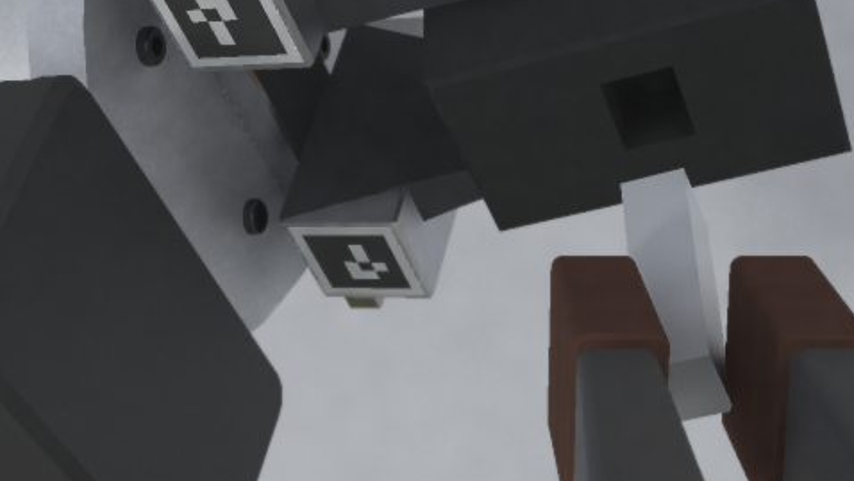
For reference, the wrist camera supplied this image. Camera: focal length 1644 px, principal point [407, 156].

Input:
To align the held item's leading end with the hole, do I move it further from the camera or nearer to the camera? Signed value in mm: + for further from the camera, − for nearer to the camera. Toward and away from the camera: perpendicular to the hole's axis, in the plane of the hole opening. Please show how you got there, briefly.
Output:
Leading end at [664, 204], hole at [648, 109]
Gap along the axis ≈ 10.7 mm
Pushed straight in, it lands at [655, 135]
Its miss has a component of 26.9 px further from the camera
Scale that way ≈ 5.94 px/mm
Offset = 26.9 / 5.94 = 4.5 mm
=> -4.5

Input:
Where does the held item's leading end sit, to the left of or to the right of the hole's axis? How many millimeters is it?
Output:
0.5 mm right

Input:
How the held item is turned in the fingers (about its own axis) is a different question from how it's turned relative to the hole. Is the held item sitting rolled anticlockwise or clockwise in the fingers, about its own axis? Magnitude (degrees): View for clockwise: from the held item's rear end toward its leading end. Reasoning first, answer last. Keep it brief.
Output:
Across its leading end, its midline runs from [633, 212] to [695, 197]
Square in the fingers, that would run from [632, 204] to [696, 205]
So it's rolled about 22° anticlockwise
=> 22° anticlockwise

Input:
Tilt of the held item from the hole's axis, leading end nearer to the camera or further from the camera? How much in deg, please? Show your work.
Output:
Leading end at [664, 204]
20 mm back along its center line: [682, 349]
If it were straight, that would be at [682, 349]
The difference has a component of 0.2 px nearer to the camera
At about 5.65 px/mm, that's 0.2 / 5.65 = 0.0 mm
Its rear end leans asin(0.0 / 20) = 0° that way
=> 0°

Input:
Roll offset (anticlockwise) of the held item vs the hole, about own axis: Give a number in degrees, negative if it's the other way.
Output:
2
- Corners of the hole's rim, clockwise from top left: [599, 84], [672, 66], [696, 134], [625, 150]
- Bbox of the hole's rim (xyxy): [599, 66, 696, 150]
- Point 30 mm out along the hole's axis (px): [674, 318]
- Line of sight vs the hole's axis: 46°
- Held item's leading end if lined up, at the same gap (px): [657, 178]
